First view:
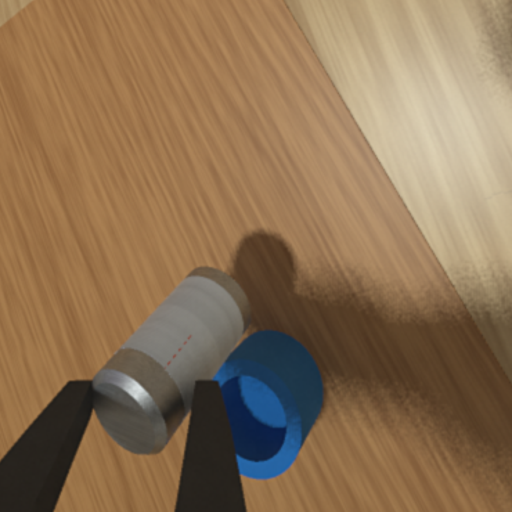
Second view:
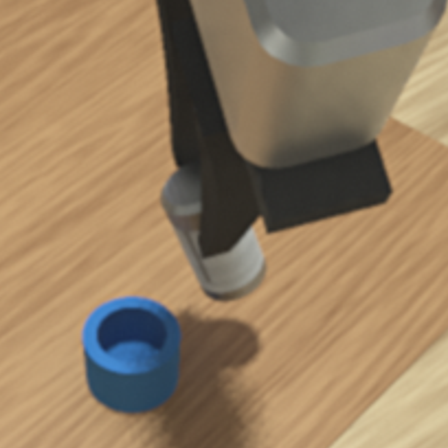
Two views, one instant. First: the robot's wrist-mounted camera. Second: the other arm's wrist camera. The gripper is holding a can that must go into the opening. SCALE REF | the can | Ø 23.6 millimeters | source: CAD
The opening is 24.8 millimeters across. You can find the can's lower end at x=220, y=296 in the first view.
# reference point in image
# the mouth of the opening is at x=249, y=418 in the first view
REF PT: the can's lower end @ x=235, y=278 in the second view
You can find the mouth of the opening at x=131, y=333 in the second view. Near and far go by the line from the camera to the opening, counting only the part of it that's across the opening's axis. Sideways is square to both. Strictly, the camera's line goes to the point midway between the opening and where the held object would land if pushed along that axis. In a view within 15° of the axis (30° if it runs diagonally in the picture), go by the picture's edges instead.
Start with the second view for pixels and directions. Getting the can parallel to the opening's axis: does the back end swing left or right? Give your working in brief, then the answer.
Leading end at x=235, y=278
30 mm back along its center line: x=208, y=217
If it were straight, that would be at x=242, y=214
The difference has a component of 33.8 px left
At about 3.12 px/mm, that's 33.8 / 3.12 = 10.8 mm
Its back end leans asin(10.8 / 30) = 21° that way, so its leading end points right
So: right
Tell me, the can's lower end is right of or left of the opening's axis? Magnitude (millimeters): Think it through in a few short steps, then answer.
Leading end at x=235, y=278, opening at x=131, y=333
Gap along the axis ≈ 10.4 mm
Pushed straight in, it lands at x=232, y=299
Its miss has a component of 99.3 px right
Scale that way ≈ 2.82 px/mm
Offset = 99.3 / 2.82 = 35.2 mm
So: right, 35.2 mm
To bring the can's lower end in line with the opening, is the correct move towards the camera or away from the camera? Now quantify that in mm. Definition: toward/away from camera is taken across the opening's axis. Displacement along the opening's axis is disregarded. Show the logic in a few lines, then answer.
The second view: leading end at x=235, y=278, opening at x=131, y=333
The first view: leading end at x=220, y=296, opening at x=249, y=418
Let g be the gap along the axis, d the offset away from the second view's camera, and s the offset to the right in the second view
s ≈ 35.2 mm
In the second view it looks 18.0 mm out along the axis: 0.63 g + 0.77 d - 0.07 s = 18.0
In the first view it looks -27.1 mm across the axis (right is positive): -0.96 d - 0.28 s = -27.1
Solving: g = 10.5 mm, d = 18.0 mm
So: towards, 18.0 mm
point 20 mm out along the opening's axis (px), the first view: x=221, y=455
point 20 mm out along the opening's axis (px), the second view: x=130, y=295
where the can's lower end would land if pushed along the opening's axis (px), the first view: x=234, y=286
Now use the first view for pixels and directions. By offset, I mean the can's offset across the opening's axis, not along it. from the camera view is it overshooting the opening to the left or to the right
to the left
